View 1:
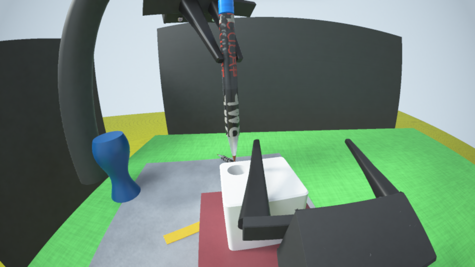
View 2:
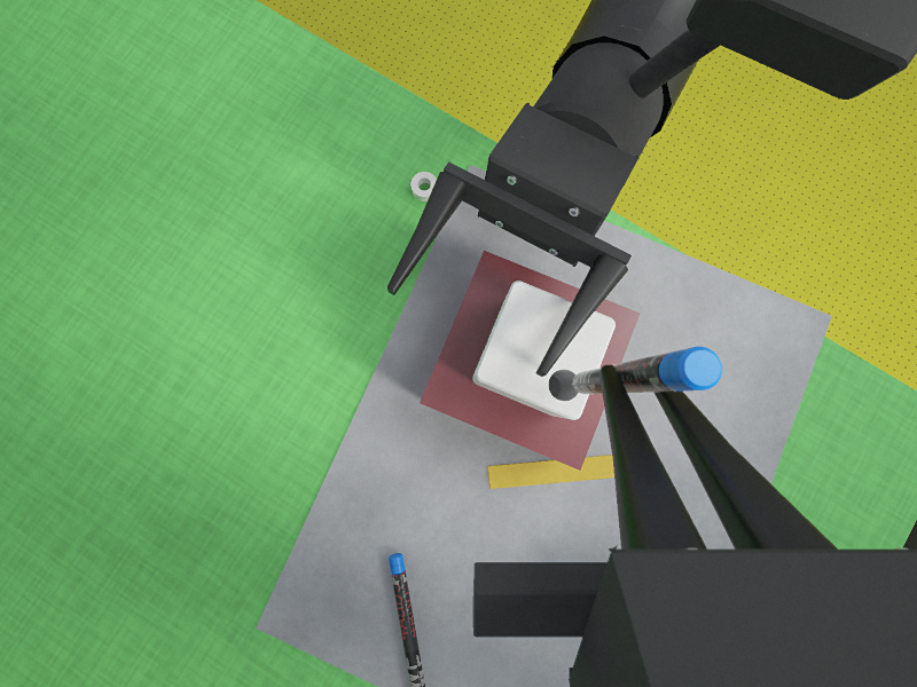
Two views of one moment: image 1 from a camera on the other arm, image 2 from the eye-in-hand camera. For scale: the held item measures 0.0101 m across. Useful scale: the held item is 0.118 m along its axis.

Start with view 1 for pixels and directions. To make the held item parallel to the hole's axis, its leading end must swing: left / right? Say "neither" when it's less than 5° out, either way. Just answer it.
neither

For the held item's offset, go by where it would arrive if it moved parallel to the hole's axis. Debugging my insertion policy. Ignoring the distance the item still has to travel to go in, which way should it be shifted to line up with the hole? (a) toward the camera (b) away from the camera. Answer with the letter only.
b

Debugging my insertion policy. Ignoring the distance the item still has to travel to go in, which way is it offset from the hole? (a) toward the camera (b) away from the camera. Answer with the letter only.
a
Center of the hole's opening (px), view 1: (237, 169)
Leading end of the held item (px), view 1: (234, 161)
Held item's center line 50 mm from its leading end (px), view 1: (230, 96)
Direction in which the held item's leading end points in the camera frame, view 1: [0.05, 0.94, 0.34]
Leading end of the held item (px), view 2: (572, 384)
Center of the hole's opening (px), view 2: (564, 385)
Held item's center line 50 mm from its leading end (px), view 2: (605, 380)
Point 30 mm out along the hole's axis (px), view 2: (579, 383)
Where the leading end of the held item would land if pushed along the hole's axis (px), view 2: (568, 384)
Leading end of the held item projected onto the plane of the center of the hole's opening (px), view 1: (235, 170)

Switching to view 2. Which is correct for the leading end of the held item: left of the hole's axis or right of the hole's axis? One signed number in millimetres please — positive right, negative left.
2.0

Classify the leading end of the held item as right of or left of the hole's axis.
Right
